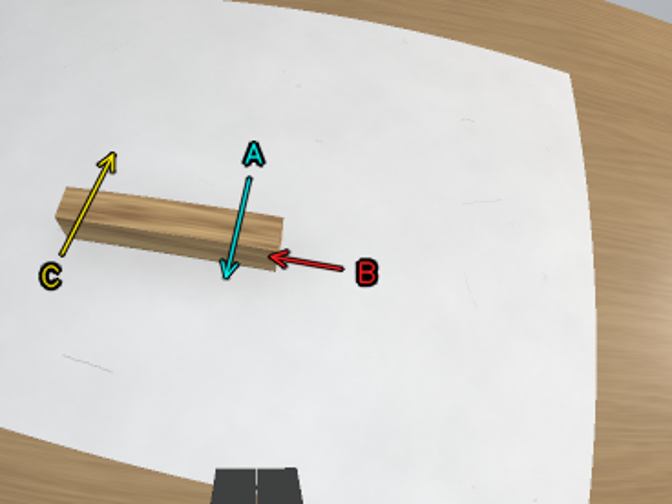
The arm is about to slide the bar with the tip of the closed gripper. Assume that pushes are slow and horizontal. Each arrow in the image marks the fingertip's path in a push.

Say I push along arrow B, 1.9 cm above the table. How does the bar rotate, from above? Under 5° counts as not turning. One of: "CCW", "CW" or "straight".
straight
